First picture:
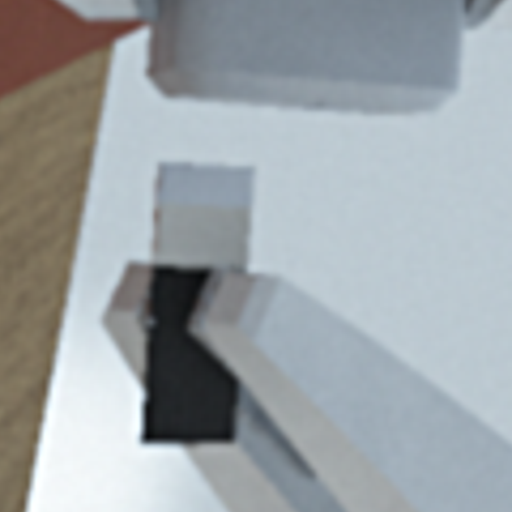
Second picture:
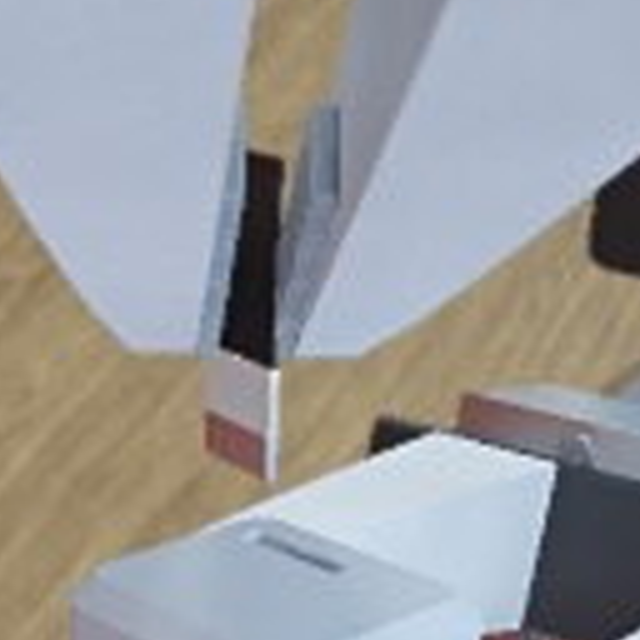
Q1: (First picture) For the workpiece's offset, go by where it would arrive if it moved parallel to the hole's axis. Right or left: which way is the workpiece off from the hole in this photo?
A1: It's off to the left.
